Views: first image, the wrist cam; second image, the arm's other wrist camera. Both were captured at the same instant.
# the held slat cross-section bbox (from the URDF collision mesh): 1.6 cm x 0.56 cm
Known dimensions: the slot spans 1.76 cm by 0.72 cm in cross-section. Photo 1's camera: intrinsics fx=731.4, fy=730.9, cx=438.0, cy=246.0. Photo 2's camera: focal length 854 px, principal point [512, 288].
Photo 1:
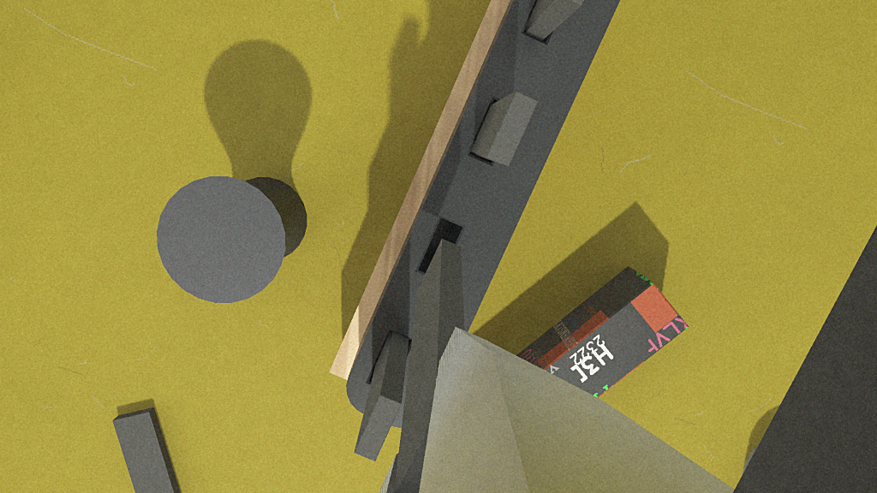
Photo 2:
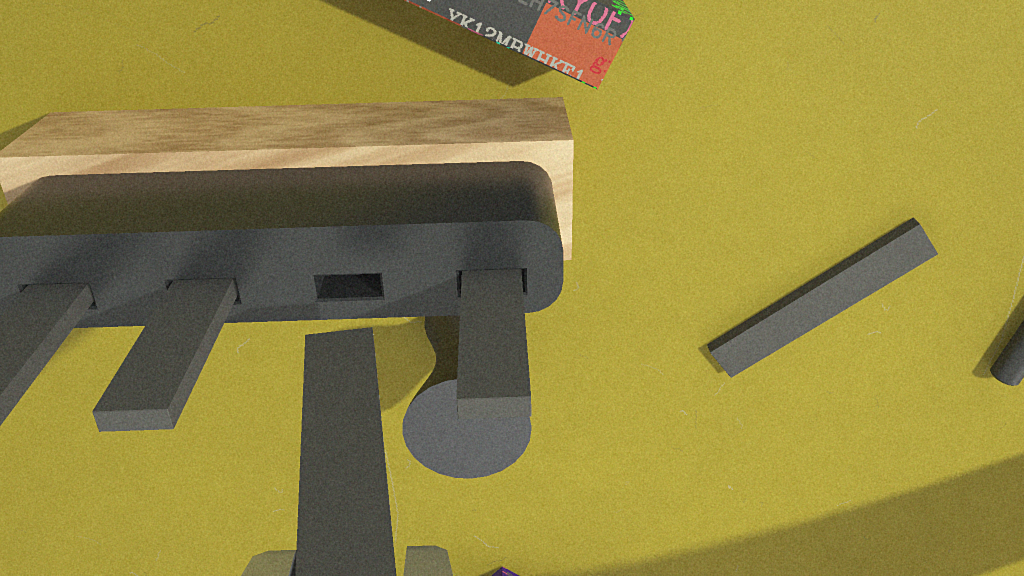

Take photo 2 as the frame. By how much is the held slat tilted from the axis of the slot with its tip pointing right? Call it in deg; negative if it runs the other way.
-8.0

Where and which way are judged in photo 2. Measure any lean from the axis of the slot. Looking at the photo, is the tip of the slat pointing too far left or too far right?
It's pointing too far left.

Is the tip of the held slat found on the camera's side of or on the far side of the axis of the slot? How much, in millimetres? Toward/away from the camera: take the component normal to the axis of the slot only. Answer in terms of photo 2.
0.6 mm to the camera's side

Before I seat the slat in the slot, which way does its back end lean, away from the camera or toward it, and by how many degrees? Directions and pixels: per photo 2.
Toward the camera, by 5.4 degrees.

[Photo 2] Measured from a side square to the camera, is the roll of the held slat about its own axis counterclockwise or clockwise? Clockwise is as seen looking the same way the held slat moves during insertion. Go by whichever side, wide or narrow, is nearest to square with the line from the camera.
Counterclockwise
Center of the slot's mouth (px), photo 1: [440, 248]
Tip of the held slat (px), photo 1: [439, 268]
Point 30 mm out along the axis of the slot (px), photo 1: [441, 265]
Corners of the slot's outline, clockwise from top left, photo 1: [441, 217], [462, 227], [439, 279], [417, 270]
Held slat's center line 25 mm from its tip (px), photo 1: [437, 303]
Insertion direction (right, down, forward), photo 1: [-0.01, -0.14, 0.99]
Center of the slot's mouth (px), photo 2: [348, 287]
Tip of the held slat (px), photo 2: [340, 340]
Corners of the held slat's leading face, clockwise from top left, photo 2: [305, 334], [372, 326], [374, 346], [308, 353]
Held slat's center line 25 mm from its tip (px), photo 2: [342, 399]
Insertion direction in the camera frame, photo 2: [-0.03, -0.51, 0.86]
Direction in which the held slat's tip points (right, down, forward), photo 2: [-0.19, -0.46, 0.87]
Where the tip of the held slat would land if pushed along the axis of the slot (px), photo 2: [353, 287]
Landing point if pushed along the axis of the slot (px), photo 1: [438, 253]
